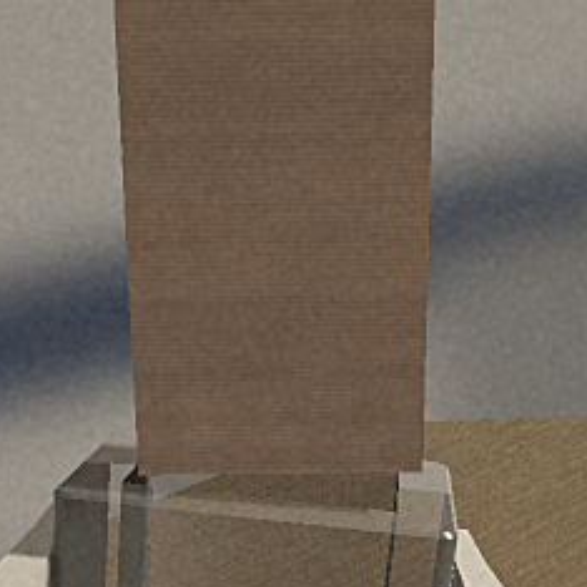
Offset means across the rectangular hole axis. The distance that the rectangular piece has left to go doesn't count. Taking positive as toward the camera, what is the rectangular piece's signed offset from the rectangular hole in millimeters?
+2.3 mm
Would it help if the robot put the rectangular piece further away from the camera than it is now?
Yes
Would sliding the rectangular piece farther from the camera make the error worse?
No
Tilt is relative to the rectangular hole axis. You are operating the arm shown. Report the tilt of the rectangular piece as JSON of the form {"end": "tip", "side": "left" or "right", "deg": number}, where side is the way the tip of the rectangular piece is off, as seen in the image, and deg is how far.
{"end": "tip", "side": "right", "deg": 5.6}
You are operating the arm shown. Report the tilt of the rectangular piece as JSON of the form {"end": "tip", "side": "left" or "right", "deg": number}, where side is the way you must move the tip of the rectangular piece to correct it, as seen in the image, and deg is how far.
{"end": "tip", "side": "left", "deg": 5.6}
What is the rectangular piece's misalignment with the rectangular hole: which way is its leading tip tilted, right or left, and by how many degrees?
Right, 5.6 degrees
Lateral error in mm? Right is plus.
1.2 mm
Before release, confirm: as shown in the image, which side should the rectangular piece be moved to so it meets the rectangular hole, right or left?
Left
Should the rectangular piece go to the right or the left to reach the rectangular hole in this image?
The left
